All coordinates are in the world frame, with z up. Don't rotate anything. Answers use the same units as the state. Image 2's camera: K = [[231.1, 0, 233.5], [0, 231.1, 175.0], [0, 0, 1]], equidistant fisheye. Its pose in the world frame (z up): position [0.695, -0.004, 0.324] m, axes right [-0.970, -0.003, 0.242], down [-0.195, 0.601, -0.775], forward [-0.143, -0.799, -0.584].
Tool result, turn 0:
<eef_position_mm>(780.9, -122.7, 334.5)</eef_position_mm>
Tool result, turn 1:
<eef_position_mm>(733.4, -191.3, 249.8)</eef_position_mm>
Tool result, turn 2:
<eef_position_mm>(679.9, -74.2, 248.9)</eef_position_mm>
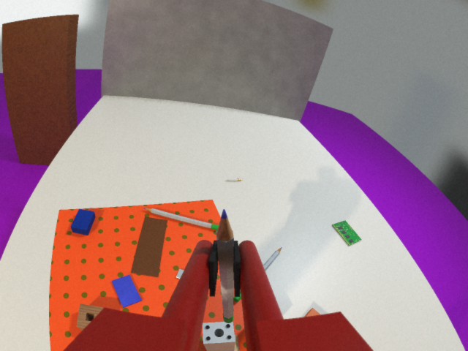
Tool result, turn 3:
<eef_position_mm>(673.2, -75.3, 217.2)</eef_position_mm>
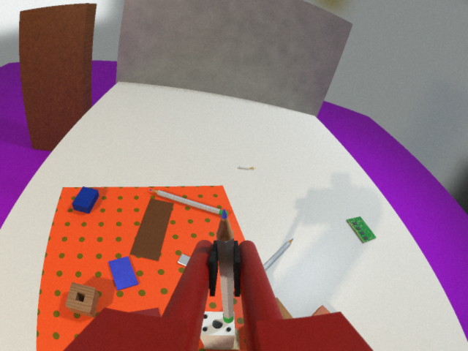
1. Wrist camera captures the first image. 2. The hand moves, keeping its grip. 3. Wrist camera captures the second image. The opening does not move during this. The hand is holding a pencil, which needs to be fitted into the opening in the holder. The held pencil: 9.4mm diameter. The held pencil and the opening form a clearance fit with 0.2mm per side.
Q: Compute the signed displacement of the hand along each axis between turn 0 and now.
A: (-107.7, 47.4, -117.3)
